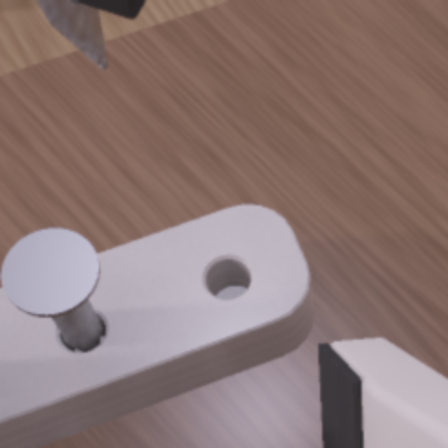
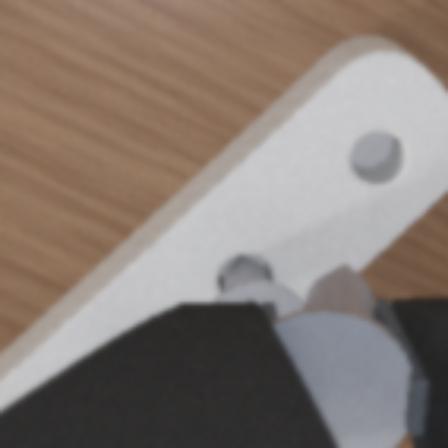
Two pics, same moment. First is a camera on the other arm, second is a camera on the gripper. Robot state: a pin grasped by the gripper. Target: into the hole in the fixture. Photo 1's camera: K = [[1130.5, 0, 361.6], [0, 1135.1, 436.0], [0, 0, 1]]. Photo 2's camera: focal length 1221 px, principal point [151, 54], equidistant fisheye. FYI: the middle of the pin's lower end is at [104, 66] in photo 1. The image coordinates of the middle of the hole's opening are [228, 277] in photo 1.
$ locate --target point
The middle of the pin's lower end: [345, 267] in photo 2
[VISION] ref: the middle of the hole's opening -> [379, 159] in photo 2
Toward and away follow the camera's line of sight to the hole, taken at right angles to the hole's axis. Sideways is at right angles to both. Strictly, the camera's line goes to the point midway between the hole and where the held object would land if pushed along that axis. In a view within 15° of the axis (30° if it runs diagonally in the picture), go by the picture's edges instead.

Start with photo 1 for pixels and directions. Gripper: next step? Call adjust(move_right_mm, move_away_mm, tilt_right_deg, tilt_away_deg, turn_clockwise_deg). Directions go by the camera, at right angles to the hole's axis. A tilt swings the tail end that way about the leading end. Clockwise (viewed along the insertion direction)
adjust(7.9, -7.6, 9, -7, 0)
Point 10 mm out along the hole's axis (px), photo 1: [219, 243]
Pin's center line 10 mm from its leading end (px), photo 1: [68, 3]
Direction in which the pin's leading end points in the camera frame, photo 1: [0.20, 0.42, 0.89]
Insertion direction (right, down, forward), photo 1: [0.01, 0.36, 0.93]
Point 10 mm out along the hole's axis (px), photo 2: [394, 181]
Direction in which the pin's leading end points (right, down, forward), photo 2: [0.20, -0.18, 0.96]
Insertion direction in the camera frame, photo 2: [0.00, -0.17, 0.98]
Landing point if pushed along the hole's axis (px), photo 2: [294, 152]
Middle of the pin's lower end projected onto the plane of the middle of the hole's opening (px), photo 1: [166, 249]
